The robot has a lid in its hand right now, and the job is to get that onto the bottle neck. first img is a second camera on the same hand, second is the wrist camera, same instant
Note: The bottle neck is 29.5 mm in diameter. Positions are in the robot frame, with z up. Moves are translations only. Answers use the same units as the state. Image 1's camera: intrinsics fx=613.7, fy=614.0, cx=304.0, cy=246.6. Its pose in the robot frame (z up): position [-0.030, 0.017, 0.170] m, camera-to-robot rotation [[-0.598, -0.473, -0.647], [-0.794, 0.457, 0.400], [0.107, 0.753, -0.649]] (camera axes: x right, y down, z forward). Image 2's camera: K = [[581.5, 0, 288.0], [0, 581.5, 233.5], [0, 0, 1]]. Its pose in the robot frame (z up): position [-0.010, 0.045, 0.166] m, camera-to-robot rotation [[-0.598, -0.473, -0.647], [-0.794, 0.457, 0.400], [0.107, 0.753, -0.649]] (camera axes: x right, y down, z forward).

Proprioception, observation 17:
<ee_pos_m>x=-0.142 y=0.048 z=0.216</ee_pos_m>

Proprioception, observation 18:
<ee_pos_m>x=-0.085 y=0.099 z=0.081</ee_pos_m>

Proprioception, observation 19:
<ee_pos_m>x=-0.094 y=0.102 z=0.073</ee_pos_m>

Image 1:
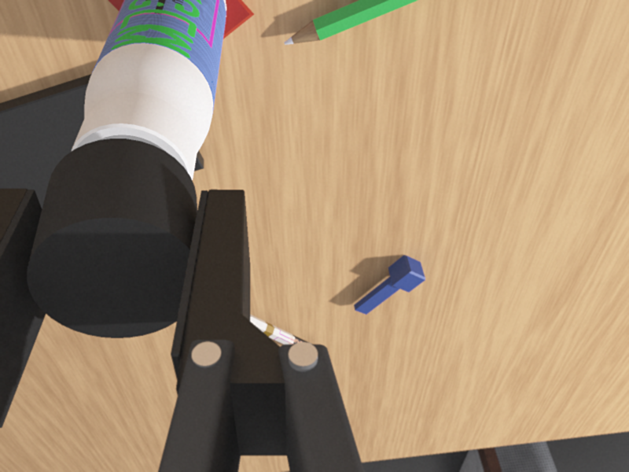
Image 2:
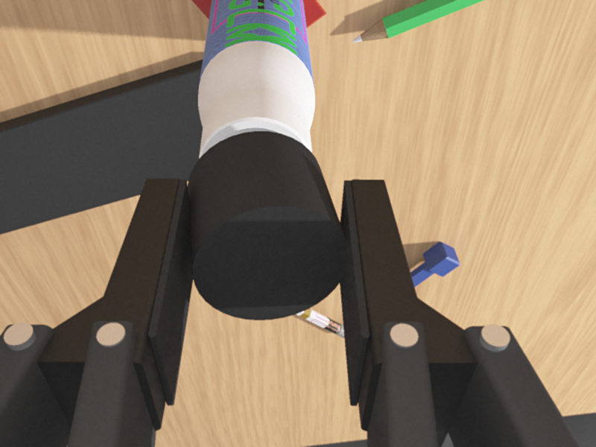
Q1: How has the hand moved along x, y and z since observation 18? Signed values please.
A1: x=-0.009 y=0.003 z=-0.008

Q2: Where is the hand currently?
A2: x=-0.094 y=0.102 z=0.073
